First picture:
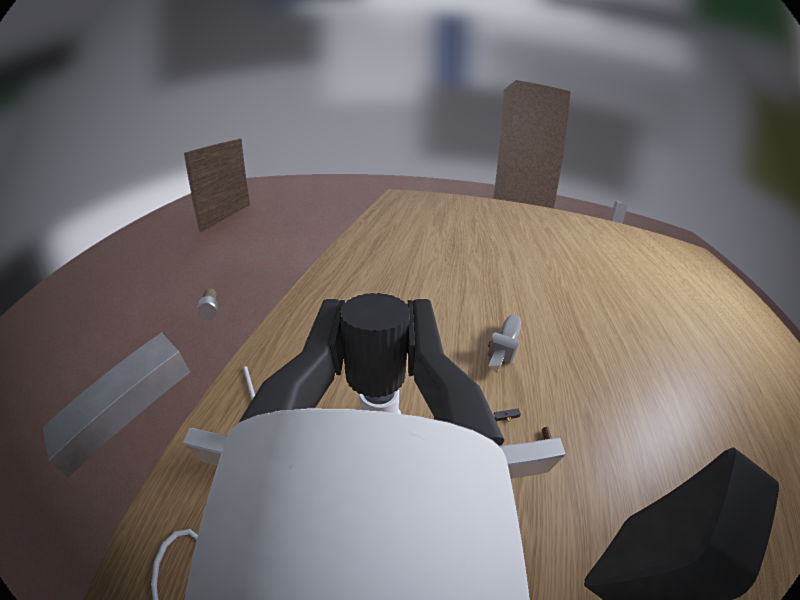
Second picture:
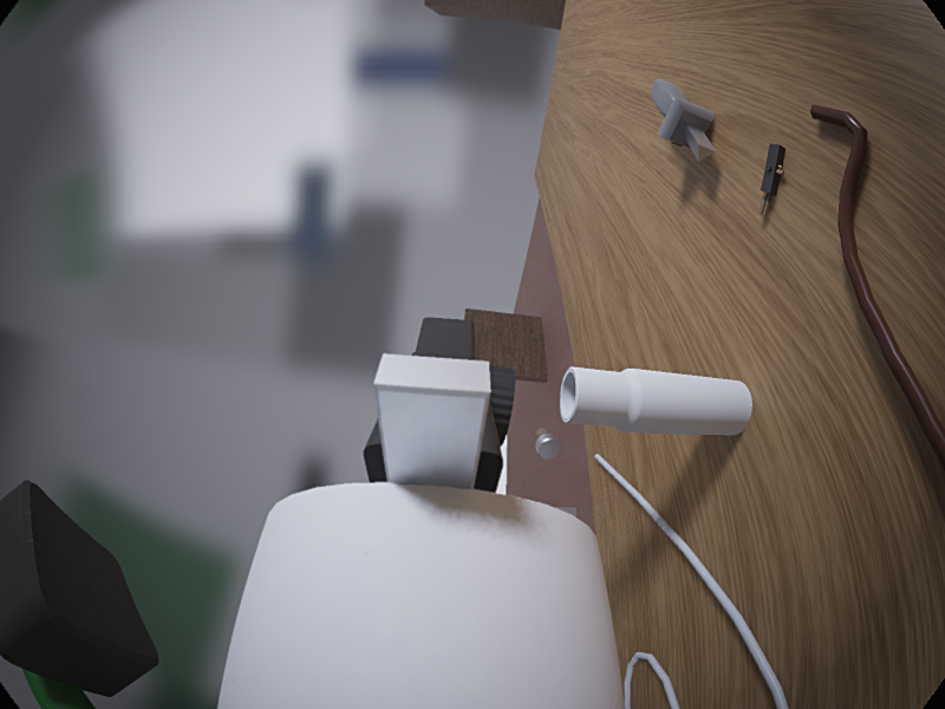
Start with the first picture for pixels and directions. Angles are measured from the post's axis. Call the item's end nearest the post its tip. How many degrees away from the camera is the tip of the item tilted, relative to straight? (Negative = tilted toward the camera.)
-4°
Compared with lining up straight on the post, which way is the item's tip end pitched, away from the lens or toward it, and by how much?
Toward the lens, 4°
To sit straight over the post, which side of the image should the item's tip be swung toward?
Right
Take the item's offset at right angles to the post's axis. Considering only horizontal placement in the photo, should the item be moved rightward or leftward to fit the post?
It should be moved rightward.
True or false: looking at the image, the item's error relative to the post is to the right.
False
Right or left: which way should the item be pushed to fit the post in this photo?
It should be pushed to the right.
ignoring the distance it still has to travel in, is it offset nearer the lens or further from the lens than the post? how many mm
nearer the lens, 8 mm
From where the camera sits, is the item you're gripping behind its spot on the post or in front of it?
In front
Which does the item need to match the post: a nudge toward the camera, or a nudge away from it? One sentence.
It needs a nudge away from the camera.
